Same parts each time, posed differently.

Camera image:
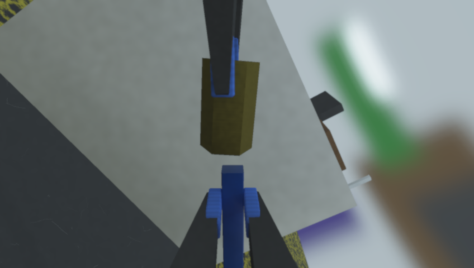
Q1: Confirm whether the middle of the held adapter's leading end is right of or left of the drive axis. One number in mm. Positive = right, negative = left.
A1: -2.8
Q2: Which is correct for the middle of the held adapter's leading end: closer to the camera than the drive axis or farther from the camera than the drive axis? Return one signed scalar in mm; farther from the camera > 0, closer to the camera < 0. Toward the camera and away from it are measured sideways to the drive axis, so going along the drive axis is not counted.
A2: 3.6
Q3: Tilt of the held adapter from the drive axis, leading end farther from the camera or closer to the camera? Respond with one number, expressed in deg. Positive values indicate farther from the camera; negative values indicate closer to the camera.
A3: 3.2

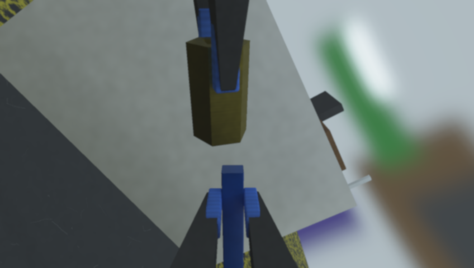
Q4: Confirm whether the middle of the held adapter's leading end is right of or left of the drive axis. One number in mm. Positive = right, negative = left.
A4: -4.9
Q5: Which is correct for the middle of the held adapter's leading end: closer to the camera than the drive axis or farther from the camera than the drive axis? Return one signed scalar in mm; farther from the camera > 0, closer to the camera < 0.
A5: 1.3
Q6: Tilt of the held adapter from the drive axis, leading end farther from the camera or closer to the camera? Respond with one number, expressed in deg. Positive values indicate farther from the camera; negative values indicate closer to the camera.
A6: 15.7

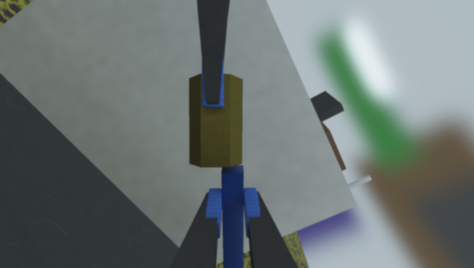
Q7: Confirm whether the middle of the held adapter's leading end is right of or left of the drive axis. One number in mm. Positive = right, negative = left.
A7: -7.2
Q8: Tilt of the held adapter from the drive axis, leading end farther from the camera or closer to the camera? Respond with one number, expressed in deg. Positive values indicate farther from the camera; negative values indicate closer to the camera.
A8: -12.5

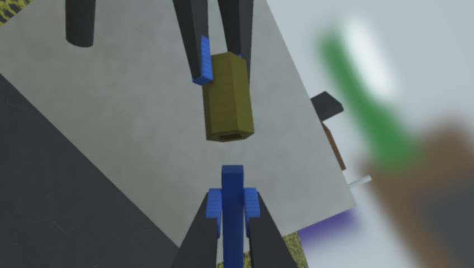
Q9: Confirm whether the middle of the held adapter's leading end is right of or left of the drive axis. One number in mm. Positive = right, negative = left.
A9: -1.0
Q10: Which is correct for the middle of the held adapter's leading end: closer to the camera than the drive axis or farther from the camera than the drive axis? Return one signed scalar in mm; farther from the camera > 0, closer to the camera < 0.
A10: 8.9
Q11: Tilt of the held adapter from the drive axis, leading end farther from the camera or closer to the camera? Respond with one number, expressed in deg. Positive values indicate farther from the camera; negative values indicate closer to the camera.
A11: -27.6

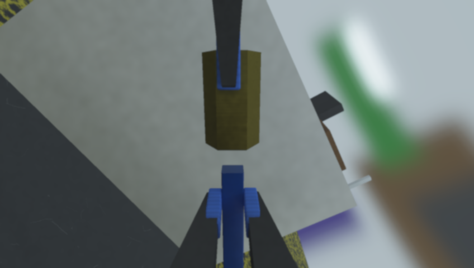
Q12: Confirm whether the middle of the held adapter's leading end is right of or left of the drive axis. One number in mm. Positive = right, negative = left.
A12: 0.0
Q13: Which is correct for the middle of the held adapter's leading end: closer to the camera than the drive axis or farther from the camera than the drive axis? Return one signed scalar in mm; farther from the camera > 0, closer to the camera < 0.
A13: 0.0
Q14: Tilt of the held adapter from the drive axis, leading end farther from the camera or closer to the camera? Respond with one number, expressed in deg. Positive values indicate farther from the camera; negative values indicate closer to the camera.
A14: 0.0

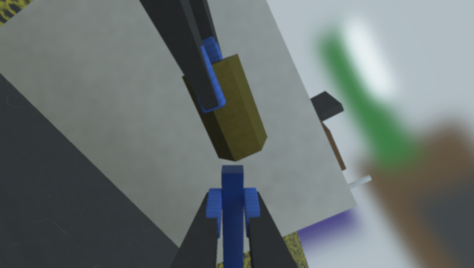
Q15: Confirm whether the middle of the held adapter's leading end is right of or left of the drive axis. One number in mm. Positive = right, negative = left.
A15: 4.7
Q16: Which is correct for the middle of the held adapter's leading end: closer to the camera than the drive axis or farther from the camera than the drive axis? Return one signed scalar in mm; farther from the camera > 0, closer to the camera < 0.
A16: 0.5
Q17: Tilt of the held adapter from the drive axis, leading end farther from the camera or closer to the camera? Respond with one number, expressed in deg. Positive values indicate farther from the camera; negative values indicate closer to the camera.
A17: 6.6

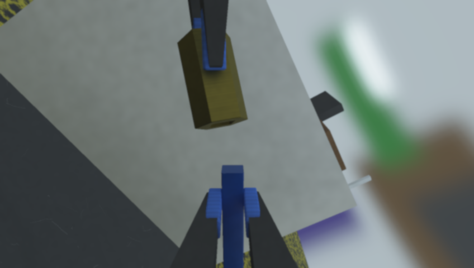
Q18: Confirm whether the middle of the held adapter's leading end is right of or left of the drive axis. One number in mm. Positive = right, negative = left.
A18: -4.1
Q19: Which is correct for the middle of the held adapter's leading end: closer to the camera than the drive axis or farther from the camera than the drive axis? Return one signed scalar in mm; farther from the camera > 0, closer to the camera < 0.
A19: 0.3
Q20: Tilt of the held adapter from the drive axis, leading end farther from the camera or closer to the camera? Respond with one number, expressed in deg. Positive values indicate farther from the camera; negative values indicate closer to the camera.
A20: -18.9

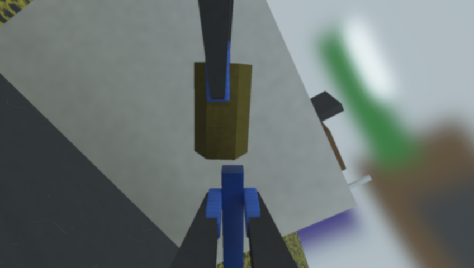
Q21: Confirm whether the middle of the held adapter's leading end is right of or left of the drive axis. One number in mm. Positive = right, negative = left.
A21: -4.9
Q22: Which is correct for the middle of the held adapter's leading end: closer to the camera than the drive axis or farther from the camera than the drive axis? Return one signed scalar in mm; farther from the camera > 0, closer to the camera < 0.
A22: 0.9
